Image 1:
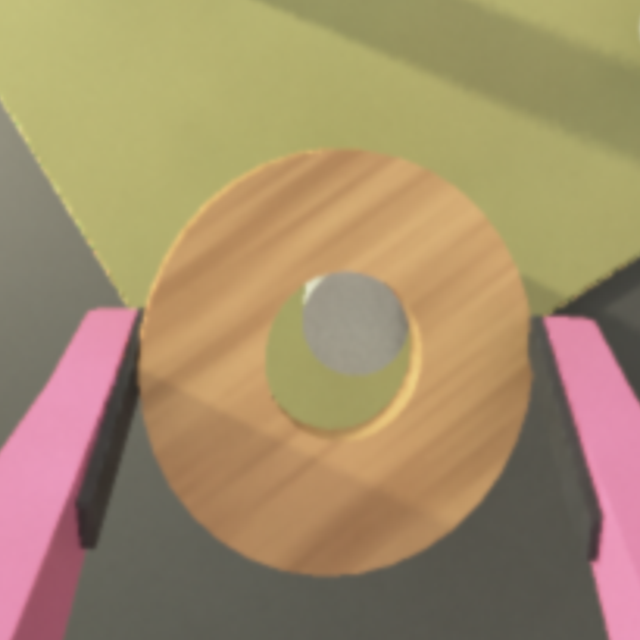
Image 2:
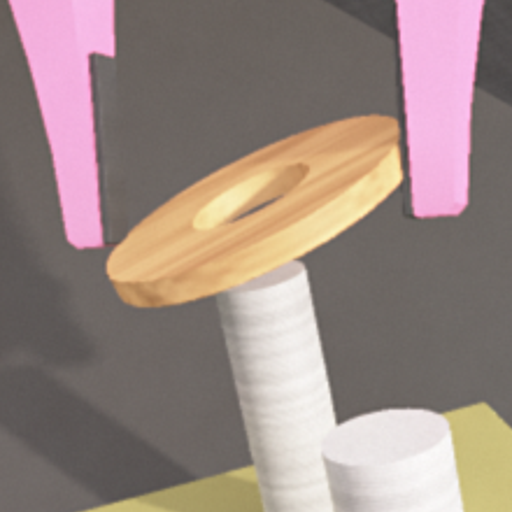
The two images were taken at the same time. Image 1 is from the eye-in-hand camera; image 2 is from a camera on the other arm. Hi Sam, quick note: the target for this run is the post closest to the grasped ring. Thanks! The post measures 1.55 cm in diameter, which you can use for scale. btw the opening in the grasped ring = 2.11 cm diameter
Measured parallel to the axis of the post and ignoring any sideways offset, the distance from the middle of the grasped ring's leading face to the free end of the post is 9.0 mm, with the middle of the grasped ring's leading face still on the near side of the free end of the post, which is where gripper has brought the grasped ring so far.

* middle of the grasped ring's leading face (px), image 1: (336, 346)
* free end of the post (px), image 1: (355, 321)
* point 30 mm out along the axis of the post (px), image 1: (359, 412)
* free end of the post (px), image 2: (258, 275)
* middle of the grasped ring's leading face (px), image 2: (263, 221)
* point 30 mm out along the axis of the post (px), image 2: (220, 95)
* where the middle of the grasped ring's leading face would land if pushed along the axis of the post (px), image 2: (274, 273)
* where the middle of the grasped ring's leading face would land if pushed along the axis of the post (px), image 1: (337, 323)

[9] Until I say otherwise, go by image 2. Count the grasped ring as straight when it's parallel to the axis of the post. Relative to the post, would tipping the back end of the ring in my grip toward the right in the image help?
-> Yes

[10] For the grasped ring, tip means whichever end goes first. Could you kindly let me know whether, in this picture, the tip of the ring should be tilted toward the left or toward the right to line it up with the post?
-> The tip should be tilted toward the left.

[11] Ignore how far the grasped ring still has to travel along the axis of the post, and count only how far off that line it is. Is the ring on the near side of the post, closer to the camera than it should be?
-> Yes
